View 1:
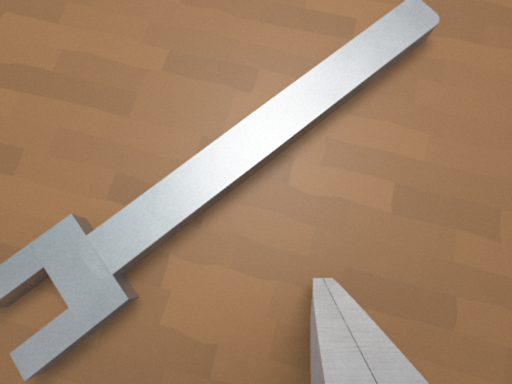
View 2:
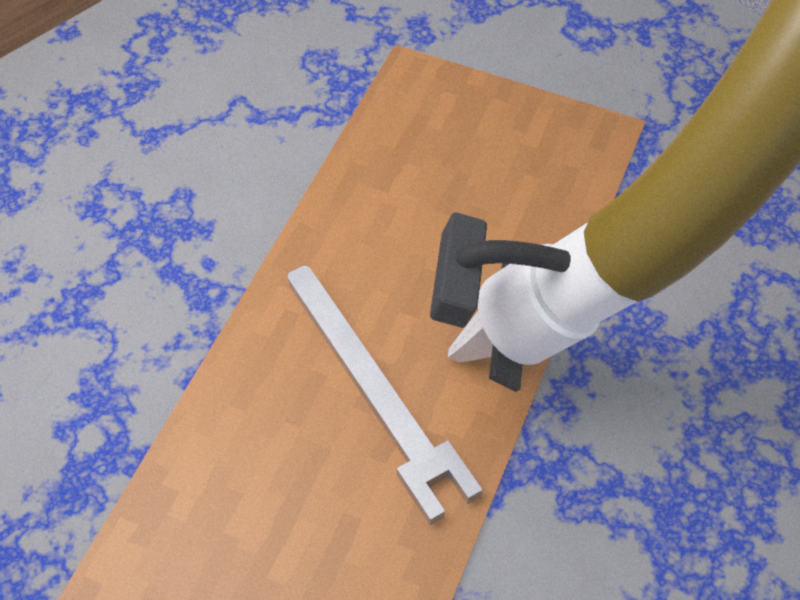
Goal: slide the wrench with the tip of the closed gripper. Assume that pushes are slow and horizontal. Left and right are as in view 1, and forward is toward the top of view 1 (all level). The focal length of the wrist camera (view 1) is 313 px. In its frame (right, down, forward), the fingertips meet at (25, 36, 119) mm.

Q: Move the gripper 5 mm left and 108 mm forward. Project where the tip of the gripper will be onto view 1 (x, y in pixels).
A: (298, 45)

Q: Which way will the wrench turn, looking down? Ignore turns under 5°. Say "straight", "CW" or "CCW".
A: CCW

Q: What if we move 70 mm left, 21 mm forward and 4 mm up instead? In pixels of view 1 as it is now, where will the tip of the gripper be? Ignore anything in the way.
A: (138, 230)

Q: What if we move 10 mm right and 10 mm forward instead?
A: (346, 261)
